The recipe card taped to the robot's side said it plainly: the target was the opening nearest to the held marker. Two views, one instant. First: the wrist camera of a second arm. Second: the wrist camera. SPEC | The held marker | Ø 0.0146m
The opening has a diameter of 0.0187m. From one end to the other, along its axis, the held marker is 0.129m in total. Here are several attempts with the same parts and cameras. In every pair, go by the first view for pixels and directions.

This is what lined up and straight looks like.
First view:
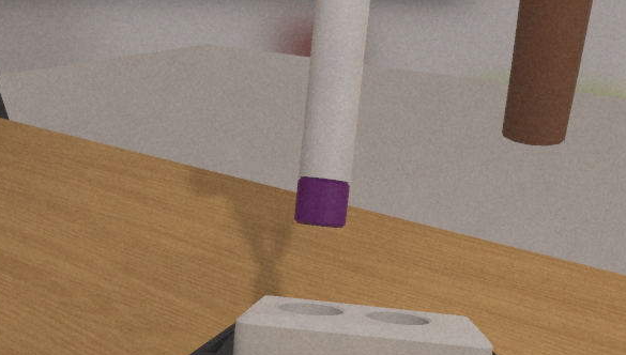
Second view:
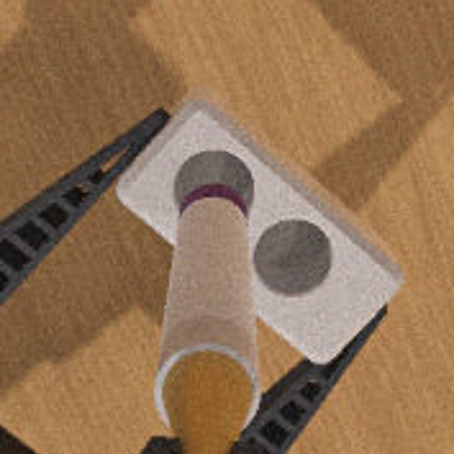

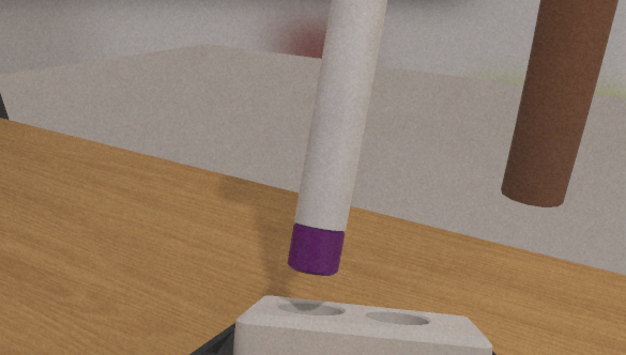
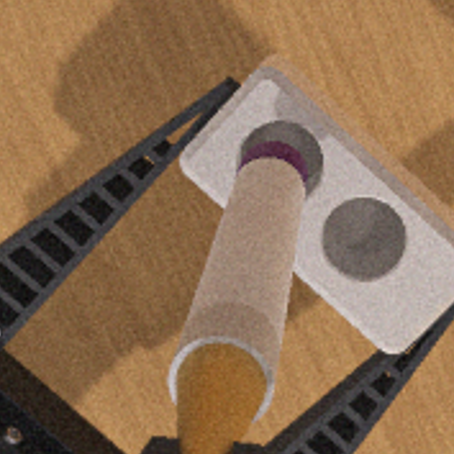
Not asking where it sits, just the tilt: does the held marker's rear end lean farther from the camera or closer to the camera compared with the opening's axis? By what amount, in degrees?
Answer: closer, 3.6°
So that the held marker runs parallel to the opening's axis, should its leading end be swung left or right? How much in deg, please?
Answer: right, 3.9°
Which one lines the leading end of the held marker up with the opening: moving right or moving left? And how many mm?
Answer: right, 0.7 mm
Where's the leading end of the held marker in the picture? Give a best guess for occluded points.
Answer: (312, 270)
